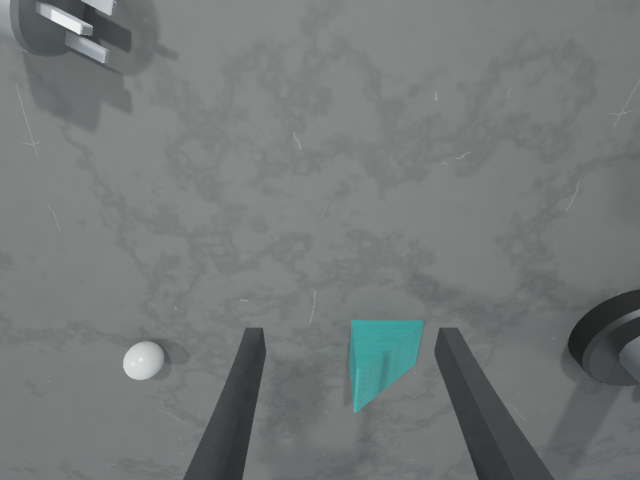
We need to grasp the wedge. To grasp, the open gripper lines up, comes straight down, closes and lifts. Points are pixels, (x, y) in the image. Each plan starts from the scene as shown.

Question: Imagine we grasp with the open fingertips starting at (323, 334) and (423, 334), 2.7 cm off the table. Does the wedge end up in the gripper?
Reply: No.

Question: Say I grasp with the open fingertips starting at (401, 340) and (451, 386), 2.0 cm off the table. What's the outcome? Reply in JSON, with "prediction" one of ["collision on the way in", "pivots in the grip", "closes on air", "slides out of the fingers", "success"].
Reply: {"prediction": "collision on the way in"}

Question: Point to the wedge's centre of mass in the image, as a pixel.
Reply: (376, 357)
